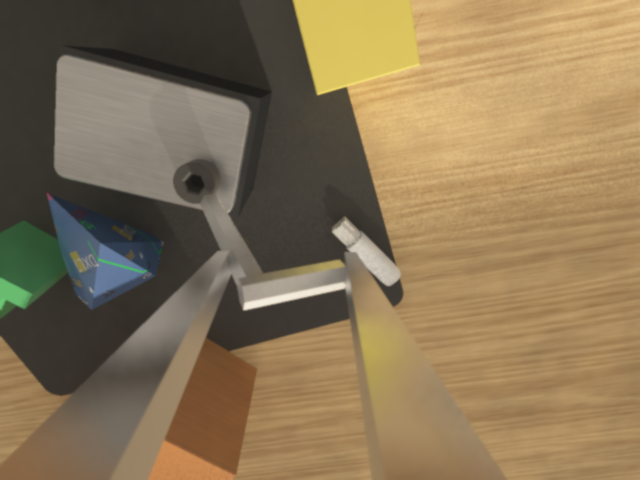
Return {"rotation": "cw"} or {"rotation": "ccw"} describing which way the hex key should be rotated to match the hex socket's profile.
{"rotation": "cw"}

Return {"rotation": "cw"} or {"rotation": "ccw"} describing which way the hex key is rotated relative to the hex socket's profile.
{"rotation": "ccw"}

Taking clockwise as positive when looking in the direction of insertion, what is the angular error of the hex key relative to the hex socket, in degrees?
-14°

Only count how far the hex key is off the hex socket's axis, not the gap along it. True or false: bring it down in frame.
False

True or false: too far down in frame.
True

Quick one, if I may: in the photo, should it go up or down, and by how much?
Up, 7.5 mm

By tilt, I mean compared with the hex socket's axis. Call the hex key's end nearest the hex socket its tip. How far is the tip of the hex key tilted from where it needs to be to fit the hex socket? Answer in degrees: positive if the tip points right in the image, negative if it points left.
-22°

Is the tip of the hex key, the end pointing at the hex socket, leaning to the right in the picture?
No

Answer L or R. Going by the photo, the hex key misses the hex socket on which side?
R

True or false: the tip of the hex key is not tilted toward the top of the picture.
False
